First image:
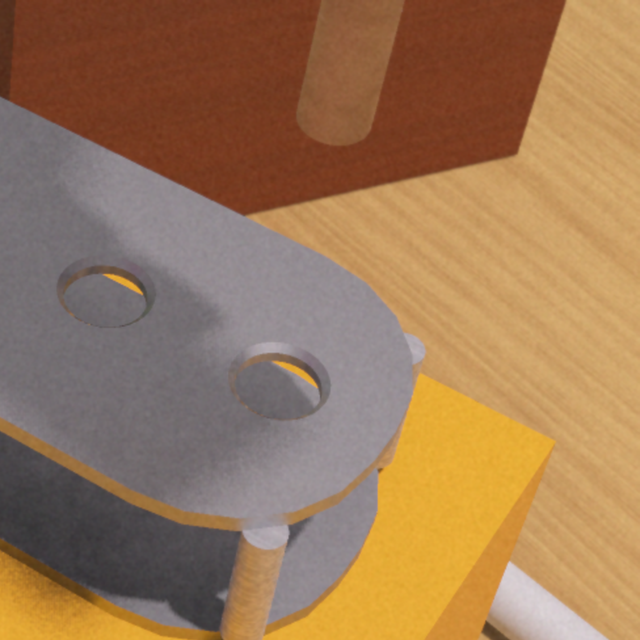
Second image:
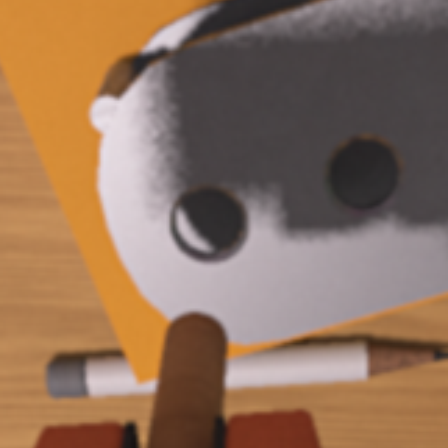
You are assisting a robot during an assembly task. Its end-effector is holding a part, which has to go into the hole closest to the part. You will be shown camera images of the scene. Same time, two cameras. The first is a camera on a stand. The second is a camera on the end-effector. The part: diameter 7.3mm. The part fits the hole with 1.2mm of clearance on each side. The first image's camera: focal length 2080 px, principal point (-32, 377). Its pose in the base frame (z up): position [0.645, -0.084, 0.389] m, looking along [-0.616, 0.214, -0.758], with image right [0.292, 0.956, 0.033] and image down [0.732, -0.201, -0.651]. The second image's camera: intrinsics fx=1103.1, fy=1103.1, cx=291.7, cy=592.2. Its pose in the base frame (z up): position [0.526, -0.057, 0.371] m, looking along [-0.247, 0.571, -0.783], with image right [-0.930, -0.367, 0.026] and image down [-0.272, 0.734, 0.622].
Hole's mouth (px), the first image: (279, 380)
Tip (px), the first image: (333, 119)
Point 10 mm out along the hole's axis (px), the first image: (292, 320)
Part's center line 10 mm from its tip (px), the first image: (353, 40)
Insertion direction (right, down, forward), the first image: [-0.03, 0.65, 0.76]
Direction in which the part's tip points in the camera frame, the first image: [-0.05, 0.65, 0.76]
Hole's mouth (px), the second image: (209, 224)
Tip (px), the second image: (196, 341)
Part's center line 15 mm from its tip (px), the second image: (188, 406)
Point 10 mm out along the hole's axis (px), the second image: (207, 251)
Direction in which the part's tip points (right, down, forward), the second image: [-0.01, -0.63, 0.78]
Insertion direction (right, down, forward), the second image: [-0.03, -0.62, 0.78]
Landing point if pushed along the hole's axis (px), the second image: (207, 218)
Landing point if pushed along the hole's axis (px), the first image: (274, 385)
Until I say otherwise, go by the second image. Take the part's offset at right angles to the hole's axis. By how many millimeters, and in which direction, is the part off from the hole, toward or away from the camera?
0.9 mm toward the camera
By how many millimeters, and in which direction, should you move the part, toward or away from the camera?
0.9 mm away from the camera
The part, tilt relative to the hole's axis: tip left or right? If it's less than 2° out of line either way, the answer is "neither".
neither
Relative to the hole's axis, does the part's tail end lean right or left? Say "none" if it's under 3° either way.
none
